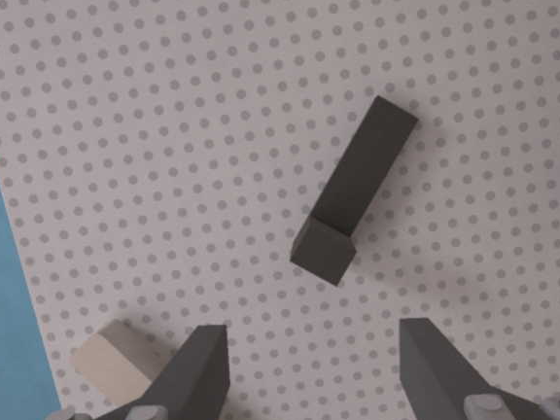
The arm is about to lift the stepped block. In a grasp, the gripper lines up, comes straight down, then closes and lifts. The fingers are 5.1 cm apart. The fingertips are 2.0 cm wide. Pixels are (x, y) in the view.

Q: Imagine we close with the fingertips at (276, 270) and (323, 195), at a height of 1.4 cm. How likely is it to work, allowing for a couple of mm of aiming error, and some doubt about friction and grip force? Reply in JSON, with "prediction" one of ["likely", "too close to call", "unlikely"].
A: {"prediction": "likely"}
